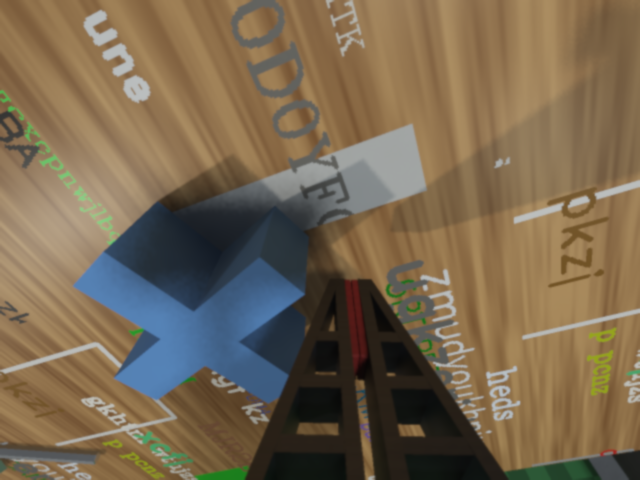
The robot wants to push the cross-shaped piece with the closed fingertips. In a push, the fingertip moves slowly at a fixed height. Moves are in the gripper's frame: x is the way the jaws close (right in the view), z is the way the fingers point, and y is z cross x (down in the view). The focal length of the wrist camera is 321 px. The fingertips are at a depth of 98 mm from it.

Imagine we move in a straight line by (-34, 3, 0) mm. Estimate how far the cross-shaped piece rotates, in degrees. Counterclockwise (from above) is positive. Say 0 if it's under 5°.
25
